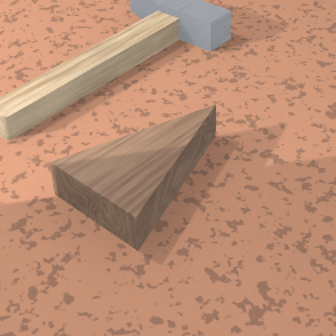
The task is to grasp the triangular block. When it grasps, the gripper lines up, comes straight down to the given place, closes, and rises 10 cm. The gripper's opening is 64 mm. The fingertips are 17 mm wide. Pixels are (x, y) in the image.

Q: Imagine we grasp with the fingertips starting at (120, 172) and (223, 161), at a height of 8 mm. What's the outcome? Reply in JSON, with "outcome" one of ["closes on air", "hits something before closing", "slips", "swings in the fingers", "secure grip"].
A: {"outcome": "hits something before closing"}
